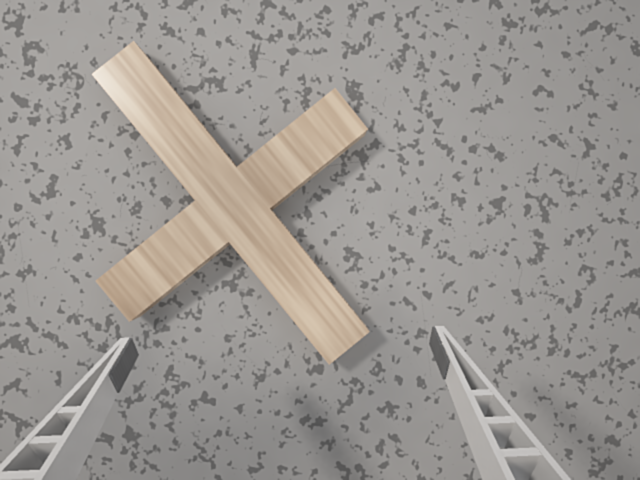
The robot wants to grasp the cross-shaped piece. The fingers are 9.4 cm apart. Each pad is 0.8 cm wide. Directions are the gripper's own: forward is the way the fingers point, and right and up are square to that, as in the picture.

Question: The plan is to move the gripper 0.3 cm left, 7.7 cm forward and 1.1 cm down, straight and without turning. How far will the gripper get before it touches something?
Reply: About 4.7 cm

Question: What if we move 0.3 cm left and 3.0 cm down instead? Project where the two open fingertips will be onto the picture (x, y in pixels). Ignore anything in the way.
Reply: [151, 405] and [411, 395]

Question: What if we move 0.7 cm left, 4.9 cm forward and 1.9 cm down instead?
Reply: [176, 293] and [378, 286]
